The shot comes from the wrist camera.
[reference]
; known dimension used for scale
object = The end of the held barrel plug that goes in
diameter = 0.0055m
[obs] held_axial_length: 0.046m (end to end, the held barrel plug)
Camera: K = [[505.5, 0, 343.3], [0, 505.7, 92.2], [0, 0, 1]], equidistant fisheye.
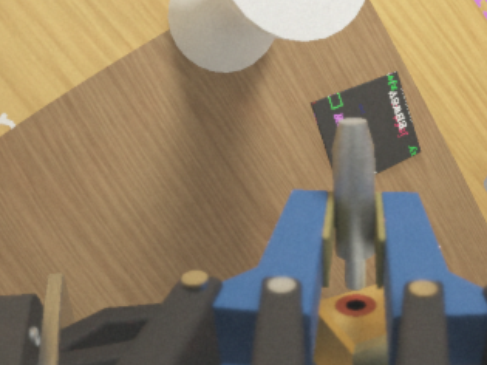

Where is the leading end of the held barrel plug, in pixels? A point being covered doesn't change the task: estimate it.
(355, 287)
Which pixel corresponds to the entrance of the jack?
(355, 305)
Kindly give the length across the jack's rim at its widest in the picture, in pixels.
21
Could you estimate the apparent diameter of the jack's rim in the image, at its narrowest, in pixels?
11
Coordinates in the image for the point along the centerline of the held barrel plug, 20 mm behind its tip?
(354, 220)
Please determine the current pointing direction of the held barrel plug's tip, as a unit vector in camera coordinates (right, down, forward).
[0.02, 0.99, 0.17]
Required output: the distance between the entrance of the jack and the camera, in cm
14.3 cm
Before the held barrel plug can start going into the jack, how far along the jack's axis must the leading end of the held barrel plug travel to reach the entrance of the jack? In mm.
7 mm
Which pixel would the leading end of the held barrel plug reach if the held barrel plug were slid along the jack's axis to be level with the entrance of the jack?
(355, 307)
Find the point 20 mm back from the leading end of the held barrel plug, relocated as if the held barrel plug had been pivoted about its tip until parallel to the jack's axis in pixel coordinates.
(354, 220)
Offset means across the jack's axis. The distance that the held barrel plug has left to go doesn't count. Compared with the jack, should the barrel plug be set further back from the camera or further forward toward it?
Further back
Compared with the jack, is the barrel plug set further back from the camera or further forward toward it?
Further forward
